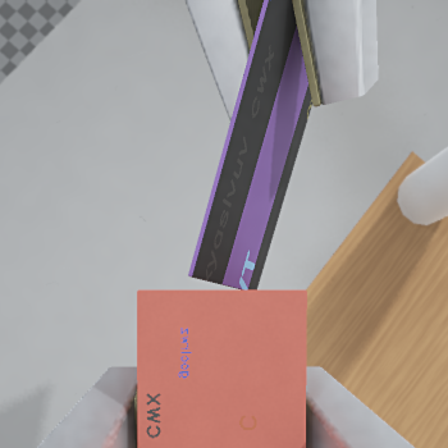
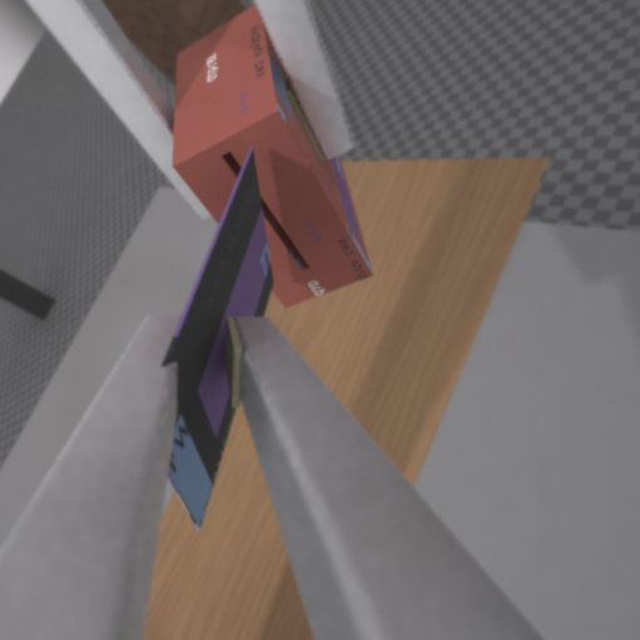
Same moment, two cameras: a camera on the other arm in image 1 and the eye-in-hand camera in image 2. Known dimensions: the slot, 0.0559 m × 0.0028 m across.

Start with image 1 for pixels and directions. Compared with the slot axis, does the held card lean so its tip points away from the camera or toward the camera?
away
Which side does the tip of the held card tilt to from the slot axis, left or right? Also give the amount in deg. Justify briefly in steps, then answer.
Tip at [227, 286]
50 mm back along its center line: [287, 79]
If it were straight, that would be at [228, 81]
The difference has a component of 58.0 px right
At about 4.18 px/mm, that's 58.0 / 4.18 = 13.9 mm
Its back end leans asin(13.9 / 50) = 16° that way, so its tip points left
Final answer: left, 16 degrees
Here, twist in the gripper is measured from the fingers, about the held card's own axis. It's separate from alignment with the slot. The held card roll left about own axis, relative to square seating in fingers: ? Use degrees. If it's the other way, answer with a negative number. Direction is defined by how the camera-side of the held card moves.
-14
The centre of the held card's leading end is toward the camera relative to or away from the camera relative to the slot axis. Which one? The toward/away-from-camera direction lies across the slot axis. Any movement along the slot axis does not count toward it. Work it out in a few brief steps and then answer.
Image 1: tip at [227, 286], slot at [221, 302]
Image 2: tip at [263, 222], slot at [270, 217]
Let g be the gap along the axis, d the offset away from image 1's camera, and s the offset to the right in image 1
s ≈ 1.5 mm
In image 1 it looks 4.0 mm out along the axis: 1.0 g - 0.07 d = 4.0
In image 2 it looks 1.2 mm out along the axis: 0.66 g + 0.71 d + 0.23 s = 1.2
Solving: g = 3.8 mm, d = -2.4 mm
Final answer: toward
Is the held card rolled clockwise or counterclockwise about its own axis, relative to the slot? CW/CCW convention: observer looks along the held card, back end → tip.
clockwise
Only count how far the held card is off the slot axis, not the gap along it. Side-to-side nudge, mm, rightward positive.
-1.5 mm
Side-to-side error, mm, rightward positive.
1.5 mm
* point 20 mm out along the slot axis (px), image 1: [222, 222]
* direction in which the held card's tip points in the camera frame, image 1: [-0.27, 0.95, 0.16]
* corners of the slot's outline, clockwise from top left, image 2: [221, 155], [230, 151], [310, 268], [302, 271]
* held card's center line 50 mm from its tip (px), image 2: [218, 353]
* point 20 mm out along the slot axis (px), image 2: [275, 263]
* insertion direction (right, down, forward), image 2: [0.02, -0.76, 0.65]
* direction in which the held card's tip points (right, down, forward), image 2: [0.31, -0.75, 0.58]
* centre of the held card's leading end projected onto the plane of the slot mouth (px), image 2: [262, 214]
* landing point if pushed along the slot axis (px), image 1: [227, 301]
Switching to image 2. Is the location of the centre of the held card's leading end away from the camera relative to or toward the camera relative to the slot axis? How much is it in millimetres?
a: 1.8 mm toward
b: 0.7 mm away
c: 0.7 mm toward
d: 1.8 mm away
a
